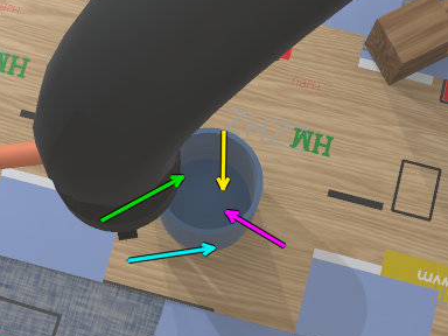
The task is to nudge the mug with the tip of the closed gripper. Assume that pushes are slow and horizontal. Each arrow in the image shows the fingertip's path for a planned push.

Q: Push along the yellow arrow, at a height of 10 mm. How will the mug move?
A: It slides, and turns clockwise by about 35° (seen from above).
